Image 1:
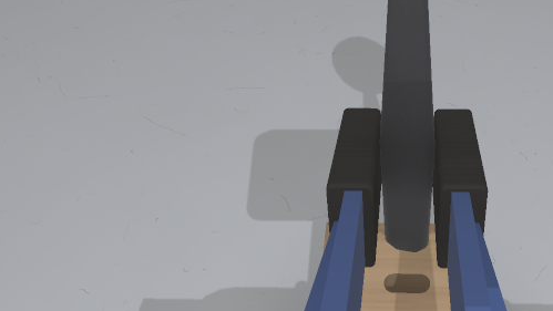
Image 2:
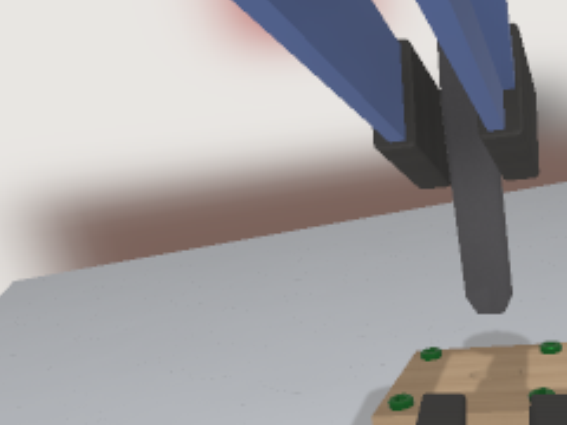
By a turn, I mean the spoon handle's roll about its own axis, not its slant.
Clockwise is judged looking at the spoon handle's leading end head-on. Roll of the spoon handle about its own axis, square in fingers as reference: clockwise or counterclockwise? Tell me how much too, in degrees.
Counterclockwise, 10°

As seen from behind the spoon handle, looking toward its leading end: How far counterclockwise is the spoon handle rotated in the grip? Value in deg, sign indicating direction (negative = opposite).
-10

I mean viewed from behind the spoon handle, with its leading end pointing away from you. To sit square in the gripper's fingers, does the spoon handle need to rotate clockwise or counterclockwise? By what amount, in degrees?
Counterclockwise, 10°

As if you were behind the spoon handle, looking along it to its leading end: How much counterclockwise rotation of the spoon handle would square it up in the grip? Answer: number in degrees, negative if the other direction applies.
10
